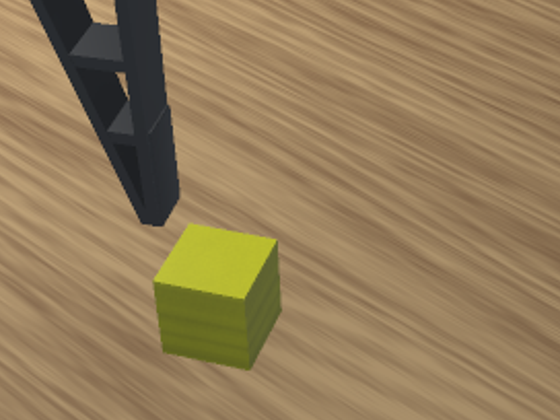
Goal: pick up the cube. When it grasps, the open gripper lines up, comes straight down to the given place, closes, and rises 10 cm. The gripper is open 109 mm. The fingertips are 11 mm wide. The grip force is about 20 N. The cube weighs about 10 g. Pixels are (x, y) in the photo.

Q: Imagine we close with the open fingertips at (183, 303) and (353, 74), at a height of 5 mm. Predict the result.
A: A finger hits the cube on the way in.
